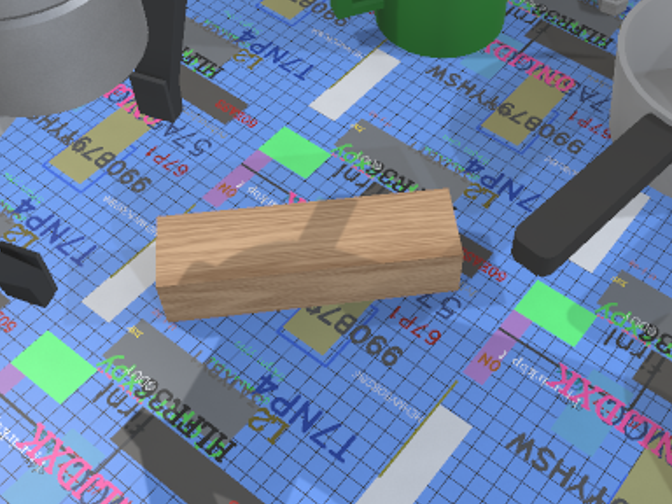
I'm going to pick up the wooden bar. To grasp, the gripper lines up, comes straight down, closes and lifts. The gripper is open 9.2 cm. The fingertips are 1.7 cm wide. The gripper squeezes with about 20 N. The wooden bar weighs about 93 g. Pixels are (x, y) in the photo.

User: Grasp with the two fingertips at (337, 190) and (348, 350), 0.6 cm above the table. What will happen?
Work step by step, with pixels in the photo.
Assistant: Way in: clear.
The fingers overlap it by 2.4 cm from their tips.
Width at the pads: 3.8 cm
Once gripped, the pads press on it head-on.
Weight: about 93 g
Center of mass: (310, 254), 1.5 cm horizontally from the middle of where it's gripped
The pads can hold that.
Answer: It's held firmly, and lifts cleanly.
